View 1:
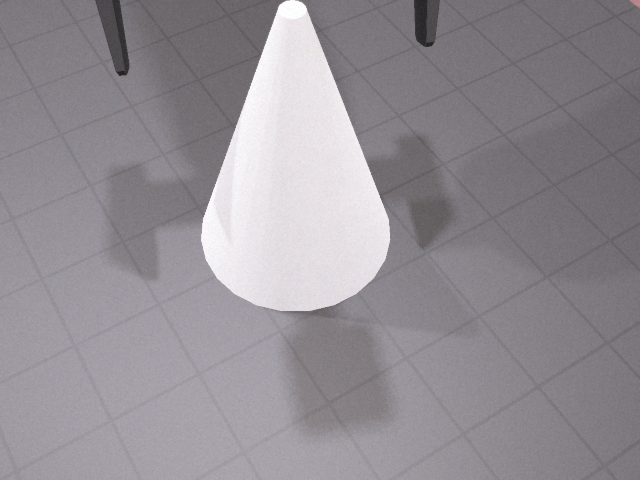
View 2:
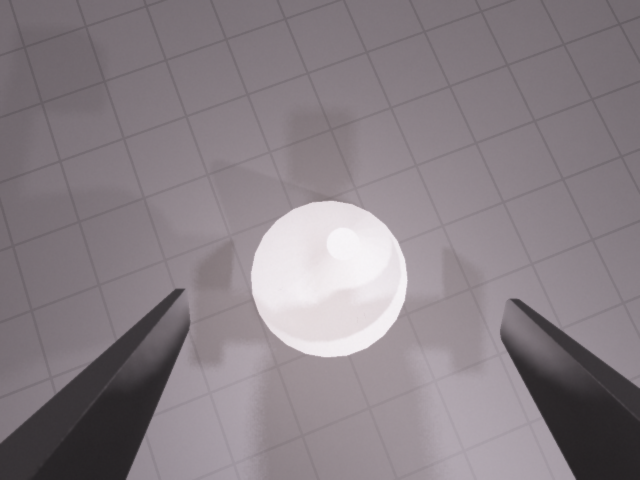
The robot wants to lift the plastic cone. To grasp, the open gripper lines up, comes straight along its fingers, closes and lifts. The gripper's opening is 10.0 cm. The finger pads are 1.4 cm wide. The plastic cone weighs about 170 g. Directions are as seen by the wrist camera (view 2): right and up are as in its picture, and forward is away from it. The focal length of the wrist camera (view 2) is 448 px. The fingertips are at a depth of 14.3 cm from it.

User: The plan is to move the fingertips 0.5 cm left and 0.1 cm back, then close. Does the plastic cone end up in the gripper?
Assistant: No

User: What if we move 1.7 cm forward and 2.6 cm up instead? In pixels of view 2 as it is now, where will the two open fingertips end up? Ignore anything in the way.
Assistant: (202, 227) and (482, 236)

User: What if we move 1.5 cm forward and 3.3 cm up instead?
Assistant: (201, 205) and (485, 214)

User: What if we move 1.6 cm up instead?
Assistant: (189, 255) and (502, 265)

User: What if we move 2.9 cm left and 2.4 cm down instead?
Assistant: (97, 382) and (411, 391)
